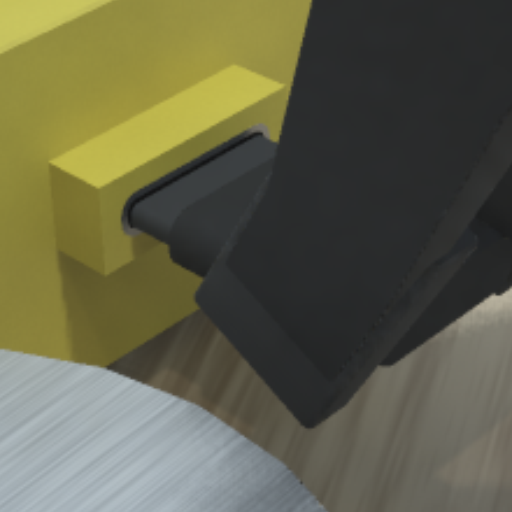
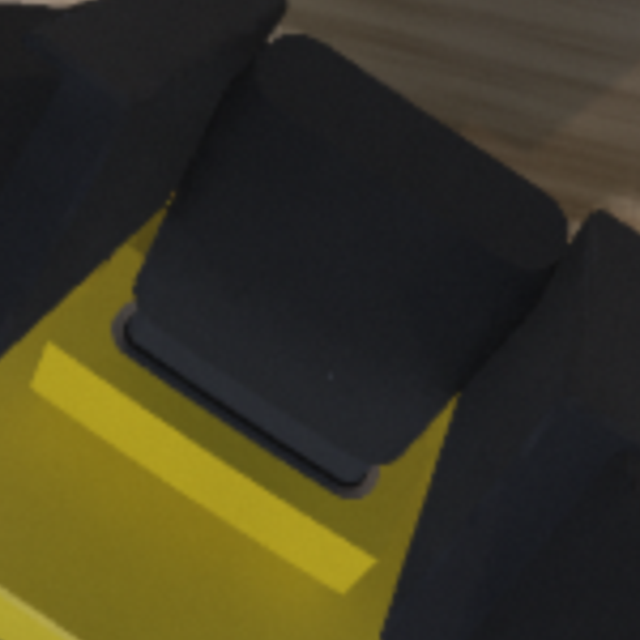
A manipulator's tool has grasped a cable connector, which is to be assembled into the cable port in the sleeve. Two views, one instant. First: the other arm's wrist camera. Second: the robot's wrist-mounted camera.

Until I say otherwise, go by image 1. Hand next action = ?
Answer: It's lined up and straight, so push it straight in.
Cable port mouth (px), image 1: (197, 178)
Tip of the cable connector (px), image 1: (198, 180)
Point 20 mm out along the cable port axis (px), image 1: (299, 228)
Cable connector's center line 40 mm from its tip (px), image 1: (414, 285)
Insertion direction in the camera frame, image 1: [-0.65, -0.34, 0.68]
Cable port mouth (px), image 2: (245, 400)
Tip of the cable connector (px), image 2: (247, 398)
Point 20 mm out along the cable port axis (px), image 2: (308, 307)
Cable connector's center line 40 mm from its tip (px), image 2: (388, 187)
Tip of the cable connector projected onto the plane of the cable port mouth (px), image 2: (246, 399)
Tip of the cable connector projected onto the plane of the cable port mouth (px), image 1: (197, 179)
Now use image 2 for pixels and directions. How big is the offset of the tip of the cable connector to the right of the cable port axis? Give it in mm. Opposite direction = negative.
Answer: 0.1
